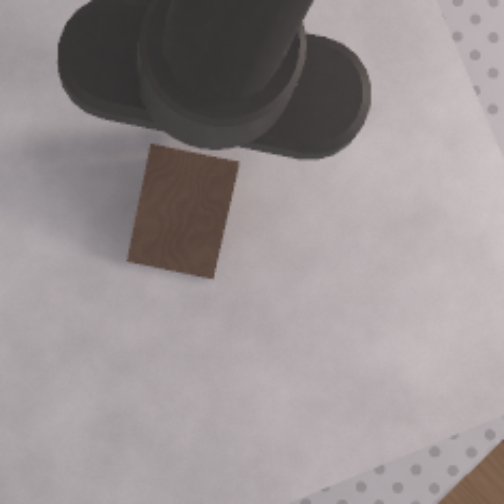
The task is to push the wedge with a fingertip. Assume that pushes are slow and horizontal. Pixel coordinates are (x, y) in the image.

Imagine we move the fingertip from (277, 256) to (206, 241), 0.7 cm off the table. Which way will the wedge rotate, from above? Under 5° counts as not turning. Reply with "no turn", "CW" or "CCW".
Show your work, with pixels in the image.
In the image, it goes mostly left.
The center of mass is at (185, 198).
The push's line passes below the center of mass.
Pushing left, below the center of mass, turns it clockwise.
Answer: CW
